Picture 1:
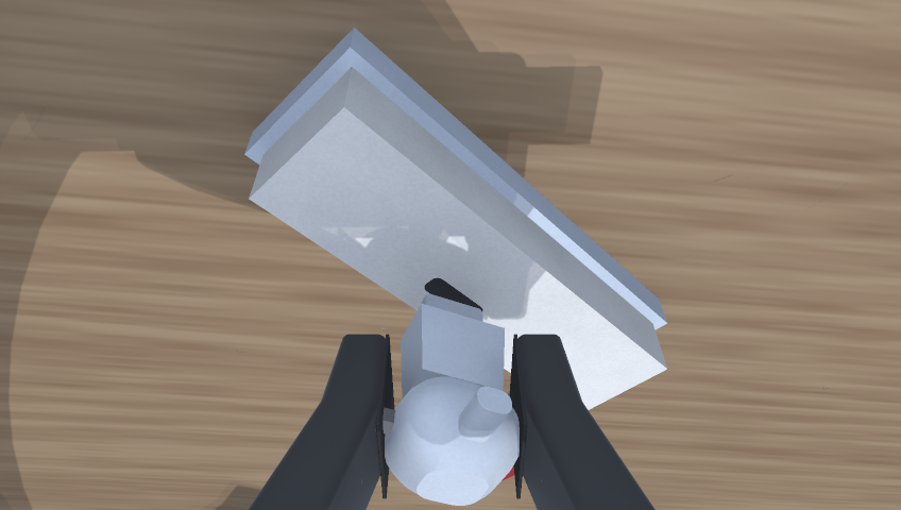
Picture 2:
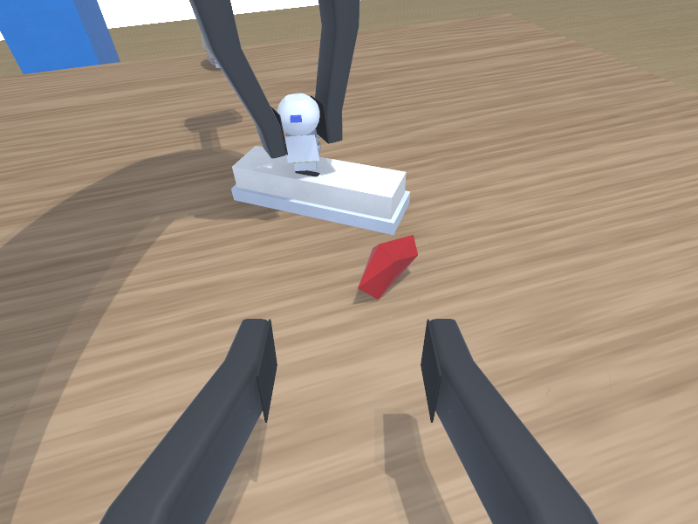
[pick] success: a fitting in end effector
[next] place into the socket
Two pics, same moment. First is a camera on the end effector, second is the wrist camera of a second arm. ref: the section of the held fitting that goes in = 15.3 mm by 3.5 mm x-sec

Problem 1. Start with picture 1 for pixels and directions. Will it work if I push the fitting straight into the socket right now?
No. Turn the fitting 23 deg clockwise, as seen from its tail end. Then push it straight in.
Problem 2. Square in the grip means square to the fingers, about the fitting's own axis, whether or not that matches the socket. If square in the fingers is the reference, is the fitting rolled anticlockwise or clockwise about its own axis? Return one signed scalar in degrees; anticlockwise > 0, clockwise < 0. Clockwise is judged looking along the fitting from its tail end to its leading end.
-23
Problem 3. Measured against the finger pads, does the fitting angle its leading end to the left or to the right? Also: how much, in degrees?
0 deg
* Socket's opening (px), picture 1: (454, 299)
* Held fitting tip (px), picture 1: (452, 305)
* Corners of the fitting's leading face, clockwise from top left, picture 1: (427, 292), (482, 309), (476, 318), (422, 301)
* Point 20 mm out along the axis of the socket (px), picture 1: (456, 363)
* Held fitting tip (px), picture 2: (306, 169)
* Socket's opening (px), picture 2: (307, 172)
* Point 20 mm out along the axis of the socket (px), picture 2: (304, 145)
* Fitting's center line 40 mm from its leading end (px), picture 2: (297, 111)
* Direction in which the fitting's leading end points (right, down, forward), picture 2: [0.06, 0.74, 0.67]
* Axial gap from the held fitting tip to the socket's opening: 2.7 mm
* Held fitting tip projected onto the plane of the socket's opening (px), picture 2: (306, 172)
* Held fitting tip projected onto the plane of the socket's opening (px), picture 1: (452, 297)
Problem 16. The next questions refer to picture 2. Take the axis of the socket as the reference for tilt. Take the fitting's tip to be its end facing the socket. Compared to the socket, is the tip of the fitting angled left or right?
Right.
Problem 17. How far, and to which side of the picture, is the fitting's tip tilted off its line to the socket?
2° to the right
